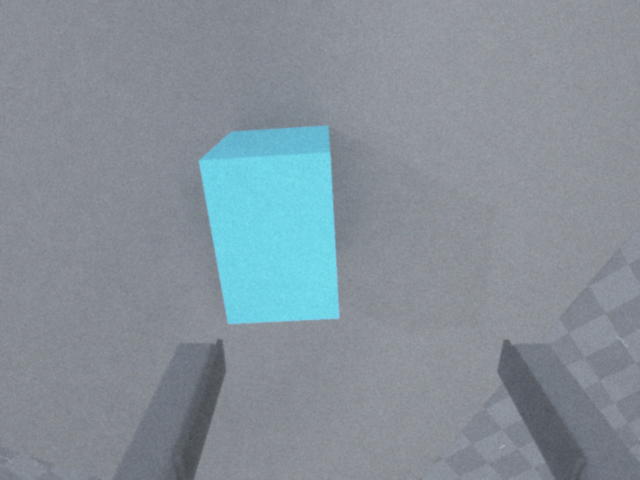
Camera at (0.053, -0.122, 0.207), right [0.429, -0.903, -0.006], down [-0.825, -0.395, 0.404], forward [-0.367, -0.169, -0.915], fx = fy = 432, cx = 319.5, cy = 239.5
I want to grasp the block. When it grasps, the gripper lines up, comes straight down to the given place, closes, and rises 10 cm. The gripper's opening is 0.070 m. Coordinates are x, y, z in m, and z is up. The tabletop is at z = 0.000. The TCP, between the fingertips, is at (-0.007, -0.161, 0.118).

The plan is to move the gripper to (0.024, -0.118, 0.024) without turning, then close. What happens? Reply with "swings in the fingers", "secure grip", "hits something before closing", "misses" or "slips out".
misses

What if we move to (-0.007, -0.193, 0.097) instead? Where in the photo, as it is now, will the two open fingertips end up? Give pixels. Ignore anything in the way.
(334, 346) and (558, 346)

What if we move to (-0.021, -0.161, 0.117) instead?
(208, 388) and (467, 388)

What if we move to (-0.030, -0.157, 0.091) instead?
(206, 346) and (417, 346)

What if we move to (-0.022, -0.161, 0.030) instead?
(253, 253) and (407, 253)

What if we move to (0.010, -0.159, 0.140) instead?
(218, 361) and (581, 362)

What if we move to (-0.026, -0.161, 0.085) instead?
(226, 331) and (430, 331)
